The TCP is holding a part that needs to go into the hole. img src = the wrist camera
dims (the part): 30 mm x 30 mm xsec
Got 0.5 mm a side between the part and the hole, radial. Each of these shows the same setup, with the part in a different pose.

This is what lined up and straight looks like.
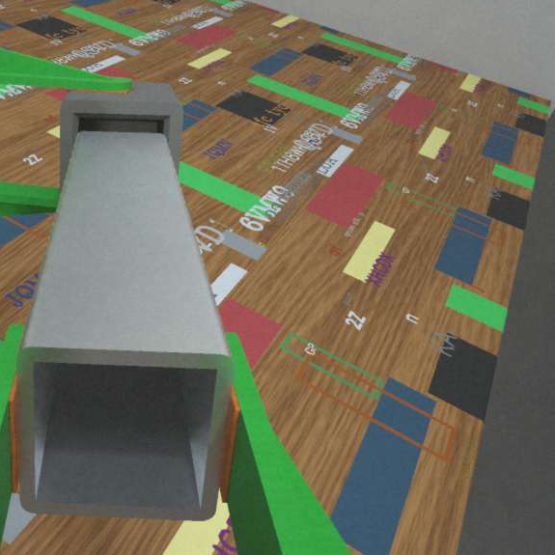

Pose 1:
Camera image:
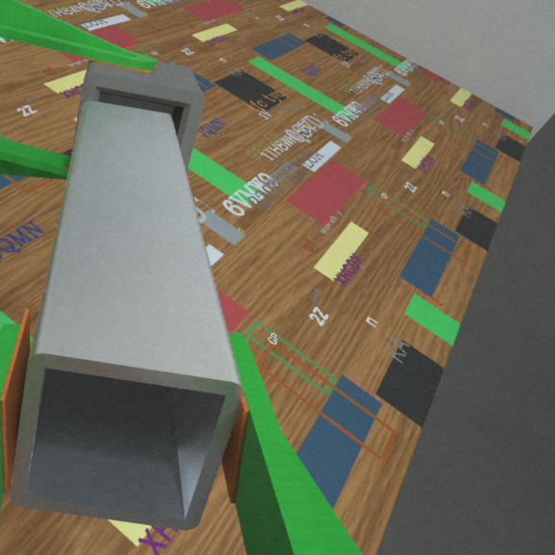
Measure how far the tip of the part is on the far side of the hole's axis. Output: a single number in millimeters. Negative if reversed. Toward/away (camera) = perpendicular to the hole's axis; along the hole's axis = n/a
-3.8
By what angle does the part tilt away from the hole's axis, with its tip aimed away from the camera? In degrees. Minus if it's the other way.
-1
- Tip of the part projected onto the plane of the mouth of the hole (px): (121, 132)
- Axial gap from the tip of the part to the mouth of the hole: 22.9 mm
